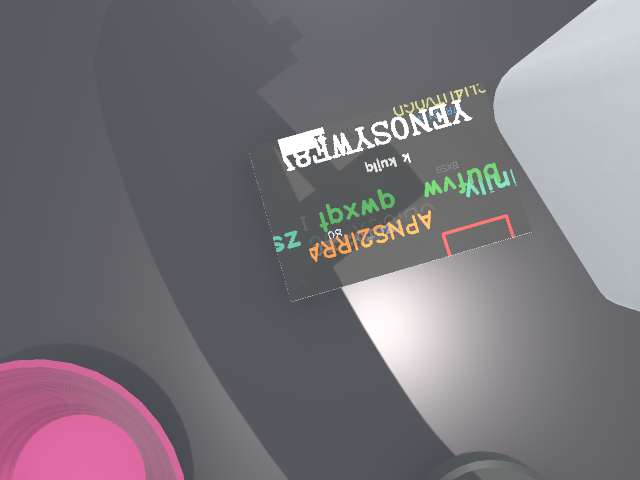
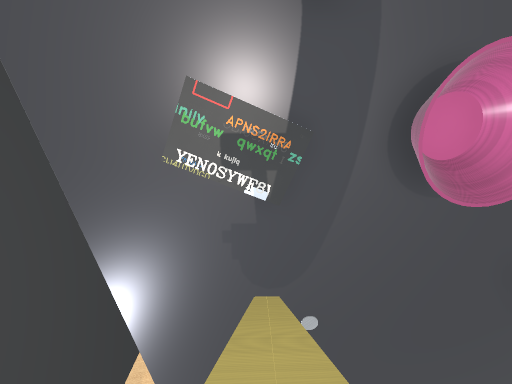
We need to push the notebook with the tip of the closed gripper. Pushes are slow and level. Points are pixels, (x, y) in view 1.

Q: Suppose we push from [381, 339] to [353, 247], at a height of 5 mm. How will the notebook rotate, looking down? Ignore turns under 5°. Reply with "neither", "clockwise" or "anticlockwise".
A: clockwise
